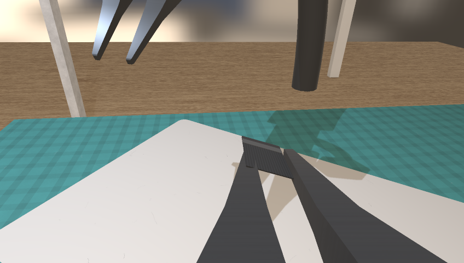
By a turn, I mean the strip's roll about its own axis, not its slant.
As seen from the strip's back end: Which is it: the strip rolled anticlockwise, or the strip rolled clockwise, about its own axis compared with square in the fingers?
Clockwise
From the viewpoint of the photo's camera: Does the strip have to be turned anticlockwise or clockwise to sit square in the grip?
Anticlockwise
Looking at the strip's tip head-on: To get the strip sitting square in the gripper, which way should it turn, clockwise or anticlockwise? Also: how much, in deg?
17° clockwise
